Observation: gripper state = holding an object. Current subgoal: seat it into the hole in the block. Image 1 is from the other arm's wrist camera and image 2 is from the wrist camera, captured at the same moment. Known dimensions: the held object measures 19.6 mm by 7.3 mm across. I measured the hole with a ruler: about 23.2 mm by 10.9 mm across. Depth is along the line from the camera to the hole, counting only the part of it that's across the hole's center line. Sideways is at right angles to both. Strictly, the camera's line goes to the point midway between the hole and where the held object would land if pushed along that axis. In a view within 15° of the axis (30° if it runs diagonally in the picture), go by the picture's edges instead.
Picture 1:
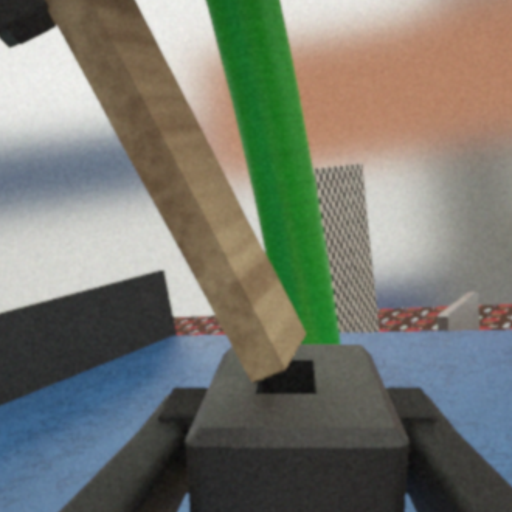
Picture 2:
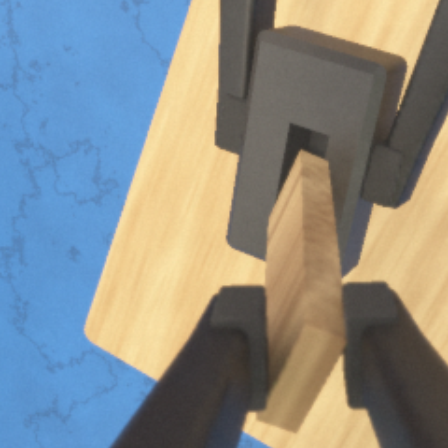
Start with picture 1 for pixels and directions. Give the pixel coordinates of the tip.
(281, 358)
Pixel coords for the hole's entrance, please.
(287, 375)
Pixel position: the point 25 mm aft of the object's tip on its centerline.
(220, 243)
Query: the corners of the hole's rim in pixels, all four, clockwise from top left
(262, 360), (313, 360), (316, 393), (255, 393)
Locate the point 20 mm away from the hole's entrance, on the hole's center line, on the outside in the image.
(286, 271)
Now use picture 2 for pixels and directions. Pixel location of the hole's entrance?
(300, 173)
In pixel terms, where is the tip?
(297, 189)
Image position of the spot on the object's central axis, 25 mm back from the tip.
(298, 231)
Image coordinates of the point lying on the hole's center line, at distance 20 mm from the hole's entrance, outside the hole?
(262, 195)
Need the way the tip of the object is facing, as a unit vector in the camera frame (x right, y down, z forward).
[-0.01, -0.49, 0.87]
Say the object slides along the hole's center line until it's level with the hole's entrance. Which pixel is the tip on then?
(302, 187)
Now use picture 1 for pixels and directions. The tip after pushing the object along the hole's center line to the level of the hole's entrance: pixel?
(281, 371)
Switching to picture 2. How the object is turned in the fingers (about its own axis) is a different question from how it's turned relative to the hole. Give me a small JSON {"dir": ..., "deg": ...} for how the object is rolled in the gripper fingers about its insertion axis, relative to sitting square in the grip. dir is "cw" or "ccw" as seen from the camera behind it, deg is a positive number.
{"dir": "cw", "deg": 25.5}
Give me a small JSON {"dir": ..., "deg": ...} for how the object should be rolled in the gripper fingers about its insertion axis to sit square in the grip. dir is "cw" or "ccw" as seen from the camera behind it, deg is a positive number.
{"dir": "ccw", "deg": 25.5}
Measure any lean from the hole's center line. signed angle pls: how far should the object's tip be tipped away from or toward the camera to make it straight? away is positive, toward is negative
-19.9°
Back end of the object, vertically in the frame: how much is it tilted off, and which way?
18.1°, down
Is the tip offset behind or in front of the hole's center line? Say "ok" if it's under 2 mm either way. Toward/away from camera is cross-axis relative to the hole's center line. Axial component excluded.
ok
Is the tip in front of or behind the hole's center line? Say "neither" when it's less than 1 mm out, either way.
behind
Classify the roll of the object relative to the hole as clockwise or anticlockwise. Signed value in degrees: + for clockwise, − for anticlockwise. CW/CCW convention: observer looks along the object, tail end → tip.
13.4
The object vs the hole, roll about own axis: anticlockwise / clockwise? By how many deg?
13.4 degrees clockwise
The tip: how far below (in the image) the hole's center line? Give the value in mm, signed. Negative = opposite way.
3.1
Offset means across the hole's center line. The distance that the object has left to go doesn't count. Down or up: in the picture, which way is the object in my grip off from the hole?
down
